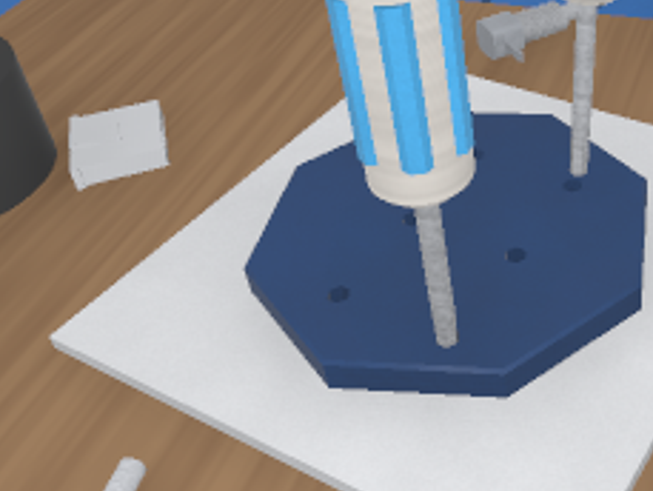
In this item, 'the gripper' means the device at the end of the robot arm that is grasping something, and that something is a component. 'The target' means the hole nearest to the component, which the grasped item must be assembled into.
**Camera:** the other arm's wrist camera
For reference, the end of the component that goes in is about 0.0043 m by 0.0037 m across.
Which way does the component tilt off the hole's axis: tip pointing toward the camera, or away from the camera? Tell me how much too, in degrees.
Toward, 8°

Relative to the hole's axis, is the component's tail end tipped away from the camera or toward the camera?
Away

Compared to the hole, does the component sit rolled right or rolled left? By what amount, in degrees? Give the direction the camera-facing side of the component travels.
Can't tell exactly from this view: probably between 22° left and 34° right. I'd look again from closer, or from another side.

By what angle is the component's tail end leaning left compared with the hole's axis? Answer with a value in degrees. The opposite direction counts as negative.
-4

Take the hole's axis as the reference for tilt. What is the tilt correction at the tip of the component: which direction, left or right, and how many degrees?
Right, 4°

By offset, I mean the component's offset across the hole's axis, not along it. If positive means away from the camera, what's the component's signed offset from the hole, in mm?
+3 mm

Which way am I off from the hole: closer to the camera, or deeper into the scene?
Deeper into the scene.

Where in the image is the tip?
(578, 172)

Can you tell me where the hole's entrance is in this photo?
(572, 185)

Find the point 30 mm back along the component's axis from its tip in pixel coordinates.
(584, 51)

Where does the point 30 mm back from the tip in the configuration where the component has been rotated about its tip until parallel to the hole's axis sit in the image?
(574, 60)
